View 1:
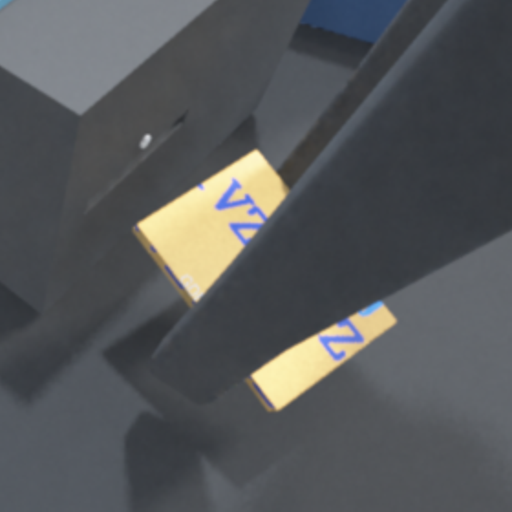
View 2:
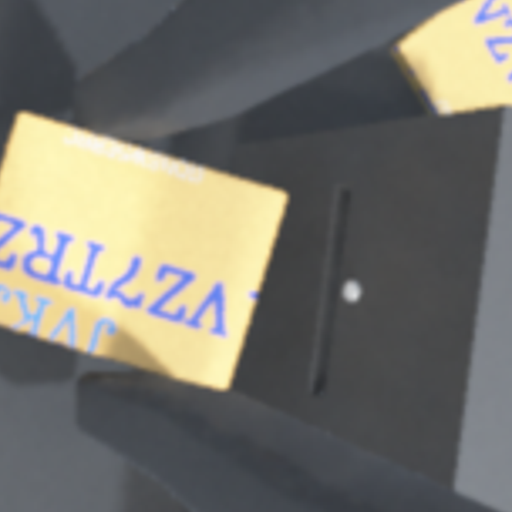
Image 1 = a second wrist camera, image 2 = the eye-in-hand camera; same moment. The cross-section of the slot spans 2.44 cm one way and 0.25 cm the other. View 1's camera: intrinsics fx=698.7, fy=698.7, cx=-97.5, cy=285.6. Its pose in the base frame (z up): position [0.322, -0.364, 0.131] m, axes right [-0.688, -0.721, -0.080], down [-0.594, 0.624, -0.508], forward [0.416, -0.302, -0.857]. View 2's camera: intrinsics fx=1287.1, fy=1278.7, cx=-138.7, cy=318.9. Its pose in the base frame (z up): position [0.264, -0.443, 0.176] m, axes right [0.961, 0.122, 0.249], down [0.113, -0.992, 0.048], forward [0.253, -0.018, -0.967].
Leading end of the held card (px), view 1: [195, 189]
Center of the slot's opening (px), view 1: [138, 160]
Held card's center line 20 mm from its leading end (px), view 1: [280, 297]
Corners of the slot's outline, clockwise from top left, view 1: [89, 201], [187, 111], [182, 122], [86, 211]
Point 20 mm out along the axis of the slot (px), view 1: [253, 232]
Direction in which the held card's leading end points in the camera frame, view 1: [-0.54, -0.82, 0.20]
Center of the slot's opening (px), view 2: [329, 290]
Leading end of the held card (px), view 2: [254, 294]
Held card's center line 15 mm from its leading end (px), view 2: [128, 255]
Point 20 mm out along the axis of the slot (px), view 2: [175, 269]
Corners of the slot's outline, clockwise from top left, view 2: [336, 187], [349, 186], [322, 394], [309, 392]
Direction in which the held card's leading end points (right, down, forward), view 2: [0.95, 0.30, -0.04]
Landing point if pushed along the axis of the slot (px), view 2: [325, 303]
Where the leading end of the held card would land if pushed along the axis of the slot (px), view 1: [143, 157]

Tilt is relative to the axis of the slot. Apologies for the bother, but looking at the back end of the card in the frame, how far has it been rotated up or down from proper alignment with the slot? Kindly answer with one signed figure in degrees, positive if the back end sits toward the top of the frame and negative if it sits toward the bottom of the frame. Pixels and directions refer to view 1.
-19°

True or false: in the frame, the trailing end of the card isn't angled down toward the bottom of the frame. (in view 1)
False

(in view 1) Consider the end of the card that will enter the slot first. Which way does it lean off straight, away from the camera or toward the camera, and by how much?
Toward the camera, 6°

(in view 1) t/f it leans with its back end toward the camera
false

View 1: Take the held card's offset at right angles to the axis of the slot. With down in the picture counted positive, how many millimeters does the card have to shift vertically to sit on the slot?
0.9 mm

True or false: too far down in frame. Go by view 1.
False

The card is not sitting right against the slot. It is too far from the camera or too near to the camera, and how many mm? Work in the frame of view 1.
Too far from the camera, by 1.5 mm.

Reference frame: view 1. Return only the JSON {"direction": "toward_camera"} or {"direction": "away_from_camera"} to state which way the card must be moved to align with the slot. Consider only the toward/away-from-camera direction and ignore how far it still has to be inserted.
{"direction": "toward_camera"}
